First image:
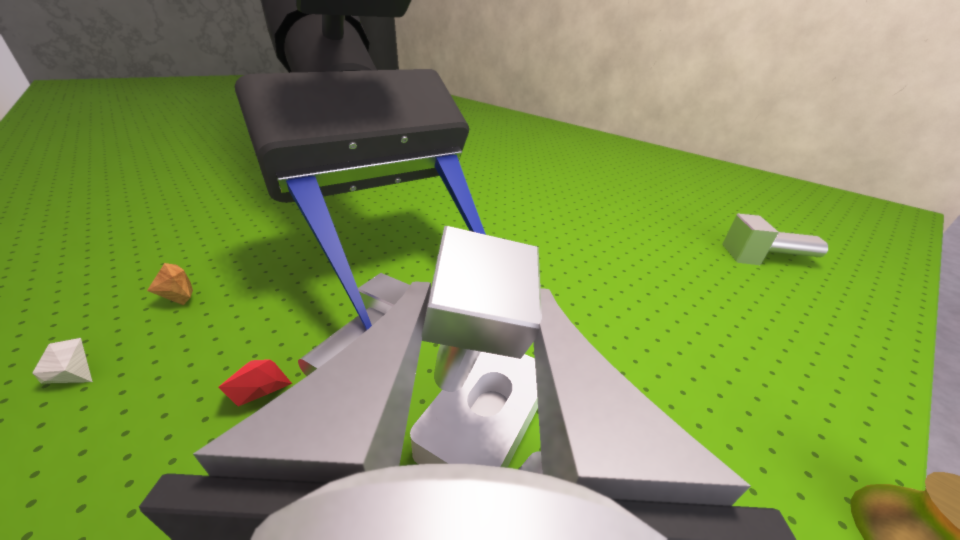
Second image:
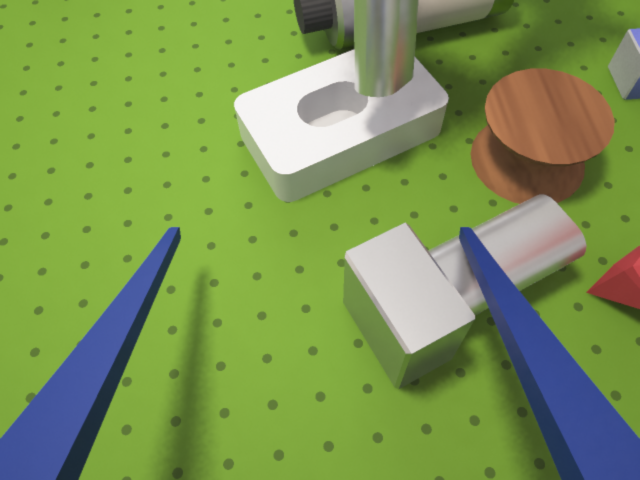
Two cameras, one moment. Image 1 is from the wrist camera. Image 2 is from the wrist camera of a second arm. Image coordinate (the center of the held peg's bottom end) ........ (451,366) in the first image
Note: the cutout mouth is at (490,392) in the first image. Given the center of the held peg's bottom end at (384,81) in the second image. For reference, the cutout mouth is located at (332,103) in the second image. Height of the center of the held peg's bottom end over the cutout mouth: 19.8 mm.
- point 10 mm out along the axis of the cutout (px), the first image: (491,379)
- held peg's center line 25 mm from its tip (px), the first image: (462,339)
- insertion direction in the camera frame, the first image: [-0.05, 0.83, 0.56]
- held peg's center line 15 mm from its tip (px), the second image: (385,35)
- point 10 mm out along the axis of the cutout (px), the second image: (332,83)
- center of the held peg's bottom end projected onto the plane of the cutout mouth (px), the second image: (379,121)
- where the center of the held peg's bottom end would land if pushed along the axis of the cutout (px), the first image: (451,393)

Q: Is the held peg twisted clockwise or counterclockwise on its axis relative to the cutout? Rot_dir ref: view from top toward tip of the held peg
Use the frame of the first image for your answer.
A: counterclockwise

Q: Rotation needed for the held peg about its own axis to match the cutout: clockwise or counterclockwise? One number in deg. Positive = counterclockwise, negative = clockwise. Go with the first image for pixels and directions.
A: -28

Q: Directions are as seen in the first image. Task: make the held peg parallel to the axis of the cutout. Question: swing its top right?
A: no

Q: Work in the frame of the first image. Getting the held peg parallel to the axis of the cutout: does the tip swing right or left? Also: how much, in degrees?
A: 11 degrees right

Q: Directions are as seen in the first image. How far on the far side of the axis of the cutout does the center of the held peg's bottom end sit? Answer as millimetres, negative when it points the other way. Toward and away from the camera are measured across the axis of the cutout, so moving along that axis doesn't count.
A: -2

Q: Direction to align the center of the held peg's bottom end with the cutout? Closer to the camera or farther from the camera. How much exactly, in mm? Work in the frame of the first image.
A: 2 mm farther

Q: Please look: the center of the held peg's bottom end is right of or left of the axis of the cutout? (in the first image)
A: left

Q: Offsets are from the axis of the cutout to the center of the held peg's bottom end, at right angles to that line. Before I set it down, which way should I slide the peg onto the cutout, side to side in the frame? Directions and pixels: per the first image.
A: Right

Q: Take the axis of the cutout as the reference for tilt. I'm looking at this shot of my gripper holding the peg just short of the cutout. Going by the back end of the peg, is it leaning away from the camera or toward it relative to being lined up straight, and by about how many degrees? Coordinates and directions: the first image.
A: Toward the camera, 16°
